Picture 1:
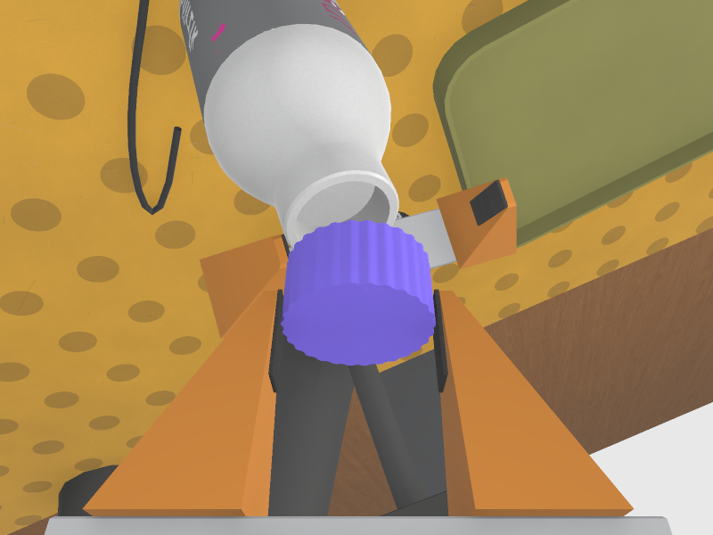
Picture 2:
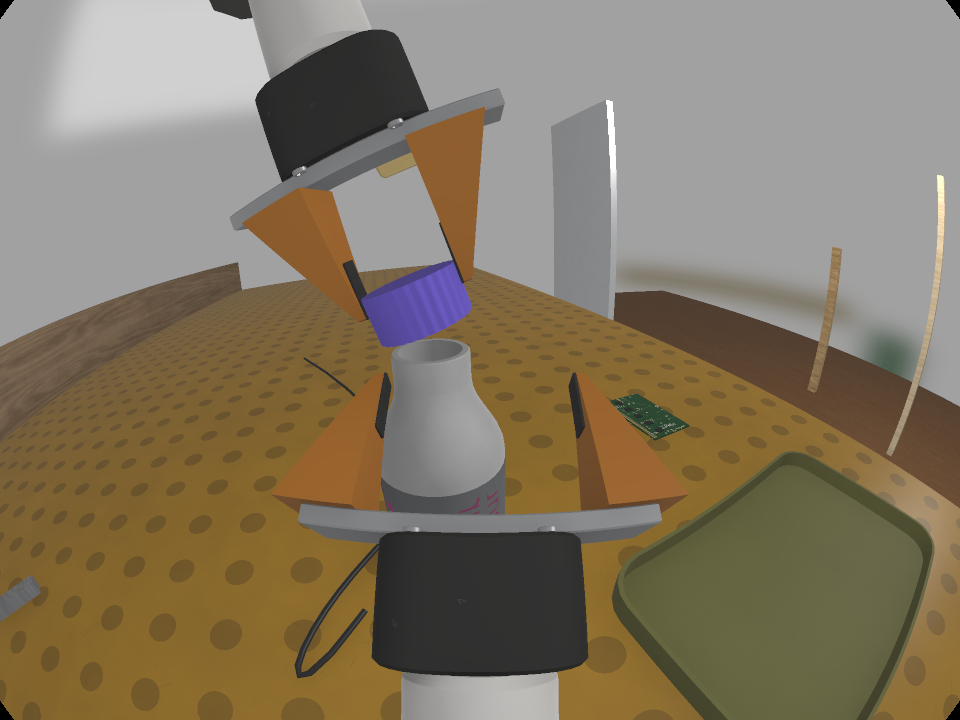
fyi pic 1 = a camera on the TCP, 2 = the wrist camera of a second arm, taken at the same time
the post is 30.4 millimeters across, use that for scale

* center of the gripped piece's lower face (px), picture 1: (358,268)
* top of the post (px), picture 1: (343,220)
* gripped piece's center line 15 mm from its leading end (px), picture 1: (358,319)
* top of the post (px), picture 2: (430,349)
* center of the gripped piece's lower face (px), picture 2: (426,324)
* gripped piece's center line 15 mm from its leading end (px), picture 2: (409,285)
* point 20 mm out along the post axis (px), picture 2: (426,298)
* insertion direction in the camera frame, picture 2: [0.03, 0.94, 0.35]
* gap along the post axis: 11.7 mm
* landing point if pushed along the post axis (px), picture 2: (428,355)
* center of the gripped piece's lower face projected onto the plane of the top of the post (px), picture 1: (344,236)
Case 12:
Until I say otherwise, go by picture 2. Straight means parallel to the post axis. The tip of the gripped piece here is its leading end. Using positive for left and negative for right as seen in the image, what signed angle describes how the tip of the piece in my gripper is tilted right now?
-18°
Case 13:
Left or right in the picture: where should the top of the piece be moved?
Right
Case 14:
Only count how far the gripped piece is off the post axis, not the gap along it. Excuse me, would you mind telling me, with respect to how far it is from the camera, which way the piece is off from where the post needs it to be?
Too near the camera
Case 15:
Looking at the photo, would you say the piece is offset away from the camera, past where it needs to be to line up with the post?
No
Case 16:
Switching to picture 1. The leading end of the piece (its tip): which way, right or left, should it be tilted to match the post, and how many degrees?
Left, 18°
